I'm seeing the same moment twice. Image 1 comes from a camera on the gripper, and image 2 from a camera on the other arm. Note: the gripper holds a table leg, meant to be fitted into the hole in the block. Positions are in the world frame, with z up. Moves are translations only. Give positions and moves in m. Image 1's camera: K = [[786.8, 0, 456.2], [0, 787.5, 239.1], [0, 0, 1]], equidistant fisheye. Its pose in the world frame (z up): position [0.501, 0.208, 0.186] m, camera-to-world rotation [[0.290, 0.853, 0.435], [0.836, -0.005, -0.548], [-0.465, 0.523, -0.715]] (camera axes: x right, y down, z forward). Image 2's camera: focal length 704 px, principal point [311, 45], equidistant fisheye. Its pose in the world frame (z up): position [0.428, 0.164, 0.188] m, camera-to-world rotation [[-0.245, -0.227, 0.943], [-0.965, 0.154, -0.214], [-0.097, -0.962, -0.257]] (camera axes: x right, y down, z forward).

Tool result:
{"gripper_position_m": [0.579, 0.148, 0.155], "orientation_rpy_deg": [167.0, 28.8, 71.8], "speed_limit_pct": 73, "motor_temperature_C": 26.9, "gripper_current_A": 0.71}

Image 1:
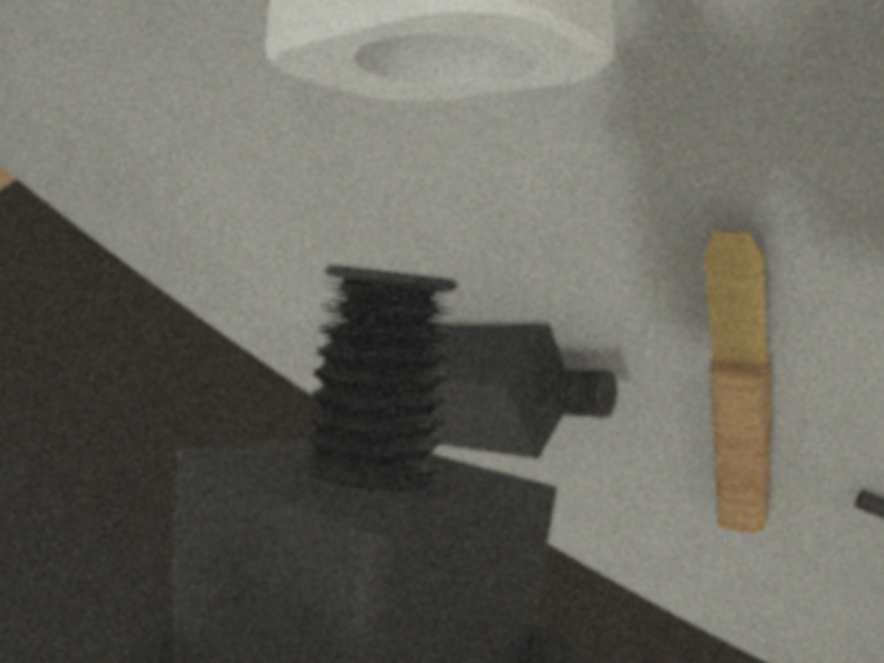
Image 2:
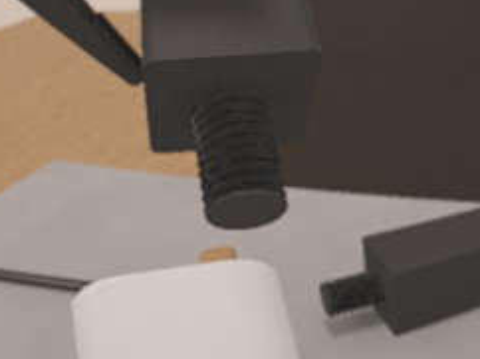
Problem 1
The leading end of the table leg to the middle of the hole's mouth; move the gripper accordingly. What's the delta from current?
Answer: [-0.024, 0.016, 0.001]

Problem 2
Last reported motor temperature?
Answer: 26.9 C
